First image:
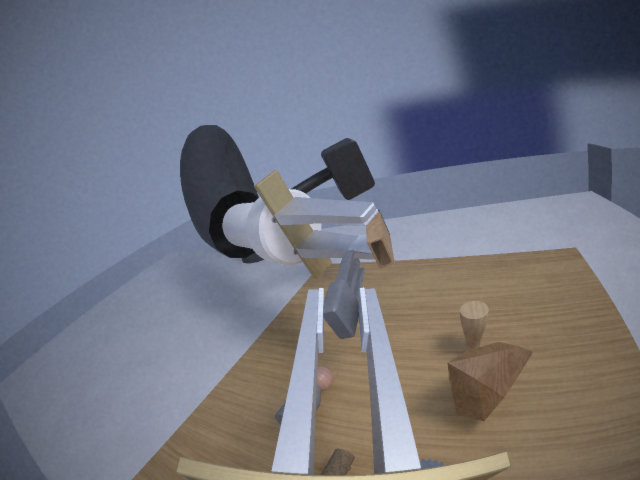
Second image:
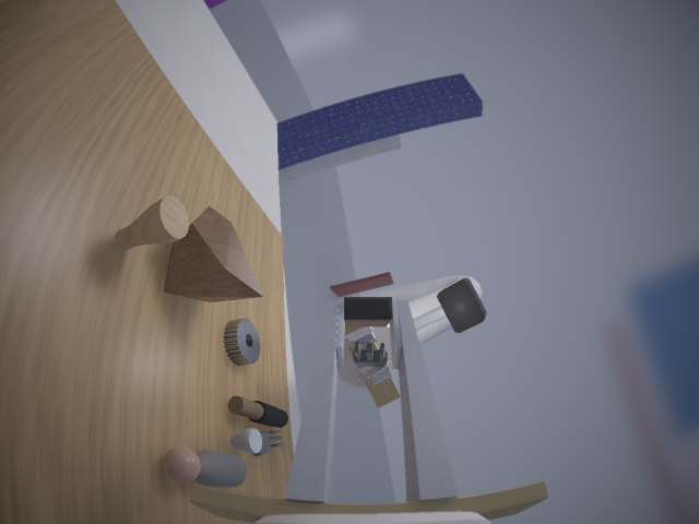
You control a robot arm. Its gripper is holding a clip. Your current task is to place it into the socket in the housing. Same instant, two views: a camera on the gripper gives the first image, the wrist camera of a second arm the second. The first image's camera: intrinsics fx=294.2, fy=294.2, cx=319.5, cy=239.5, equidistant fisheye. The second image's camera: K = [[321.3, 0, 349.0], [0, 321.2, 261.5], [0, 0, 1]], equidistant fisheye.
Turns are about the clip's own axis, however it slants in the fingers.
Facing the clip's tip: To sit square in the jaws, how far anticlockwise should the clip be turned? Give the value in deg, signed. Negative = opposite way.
+28.9

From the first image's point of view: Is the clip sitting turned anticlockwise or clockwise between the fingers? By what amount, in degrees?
28.9° anticlockwise

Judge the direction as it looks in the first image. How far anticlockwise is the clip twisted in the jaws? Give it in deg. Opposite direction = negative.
+28.9

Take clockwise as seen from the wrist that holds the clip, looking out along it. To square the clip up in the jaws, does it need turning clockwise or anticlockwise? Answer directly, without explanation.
Clockwise
